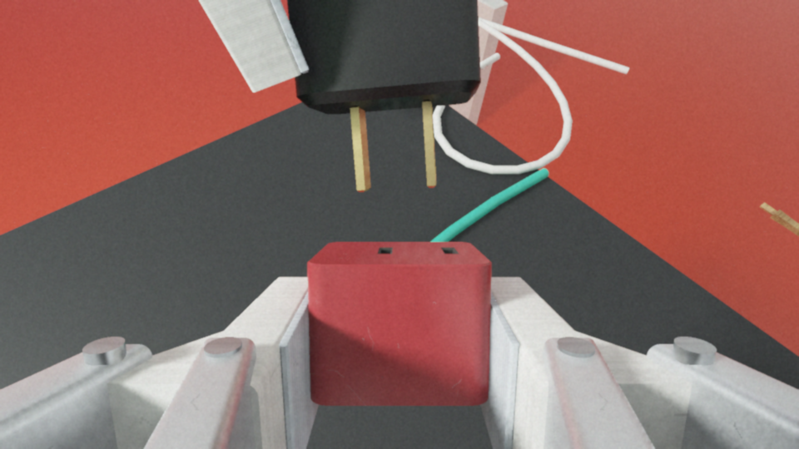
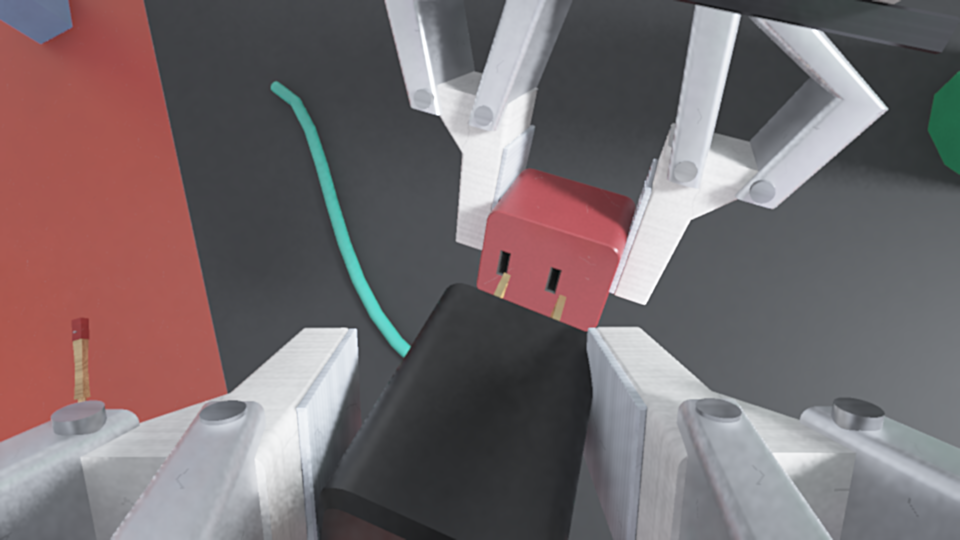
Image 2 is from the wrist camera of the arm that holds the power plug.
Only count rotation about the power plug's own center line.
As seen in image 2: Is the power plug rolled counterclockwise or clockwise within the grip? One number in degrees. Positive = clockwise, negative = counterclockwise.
14
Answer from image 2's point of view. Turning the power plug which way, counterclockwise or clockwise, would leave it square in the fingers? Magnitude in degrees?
counterclockwise, 14°
